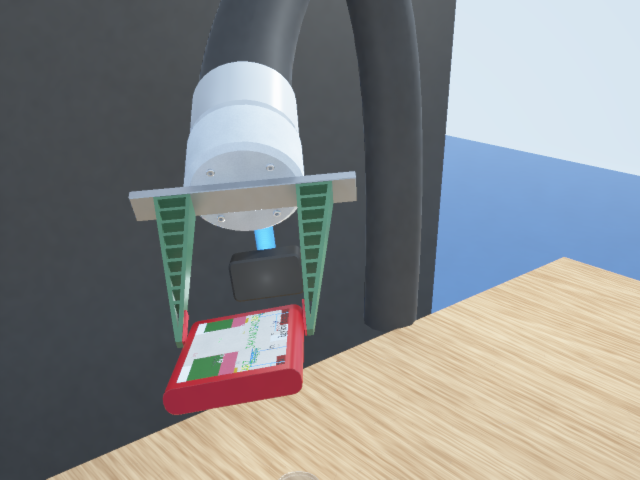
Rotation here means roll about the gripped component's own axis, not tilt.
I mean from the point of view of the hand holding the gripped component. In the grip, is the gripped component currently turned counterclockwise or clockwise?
Clockwise
